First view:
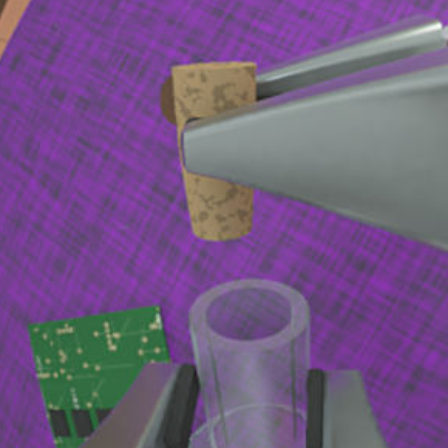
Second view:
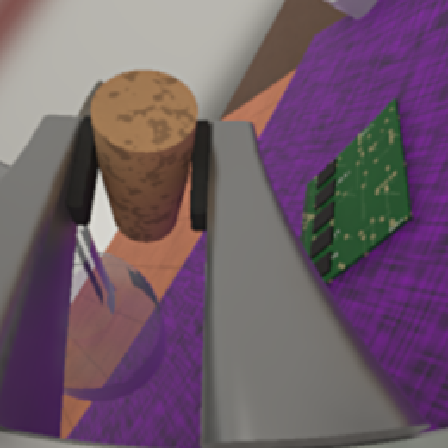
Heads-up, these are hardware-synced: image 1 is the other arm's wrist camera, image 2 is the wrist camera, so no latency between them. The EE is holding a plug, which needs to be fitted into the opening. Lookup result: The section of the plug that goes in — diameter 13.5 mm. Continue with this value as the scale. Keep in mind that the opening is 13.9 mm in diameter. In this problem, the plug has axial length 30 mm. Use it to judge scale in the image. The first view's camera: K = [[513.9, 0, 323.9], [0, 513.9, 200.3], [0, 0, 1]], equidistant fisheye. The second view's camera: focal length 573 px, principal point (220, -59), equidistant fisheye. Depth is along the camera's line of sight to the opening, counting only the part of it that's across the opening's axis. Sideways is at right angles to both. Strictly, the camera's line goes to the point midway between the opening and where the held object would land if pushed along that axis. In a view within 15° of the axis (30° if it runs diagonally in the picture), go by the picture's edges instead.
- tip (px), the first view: (222, 228)
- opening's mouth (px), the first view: (249, 312)
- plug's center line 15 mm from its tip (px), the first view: (217, 149)
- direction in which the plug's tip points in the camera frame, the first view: [0.00, 0.94, 0.33]
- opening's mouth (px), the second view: (38, 241)
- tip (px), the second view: (145, 214)
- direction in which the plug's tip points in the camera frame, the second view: [-0.09, 0.83, 0.56]
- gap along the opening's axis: 4.8 mm
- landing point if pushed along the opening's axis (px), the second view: (148, 227)
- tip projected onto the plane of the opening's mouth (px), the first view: (224, 251)
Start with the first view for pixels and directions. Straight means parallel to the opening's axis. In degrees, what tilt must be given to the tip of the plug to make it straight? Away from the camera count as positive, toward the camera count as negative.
+5°
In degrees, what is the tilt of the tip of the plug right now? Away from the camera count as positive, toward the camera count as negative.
-5°
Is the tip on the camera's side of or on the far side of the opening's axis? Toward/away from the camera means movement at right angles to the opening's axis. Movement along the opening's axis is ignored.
far side
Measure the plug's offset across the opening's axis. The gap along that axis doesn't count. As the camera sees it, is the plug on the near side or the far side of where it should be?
the far side
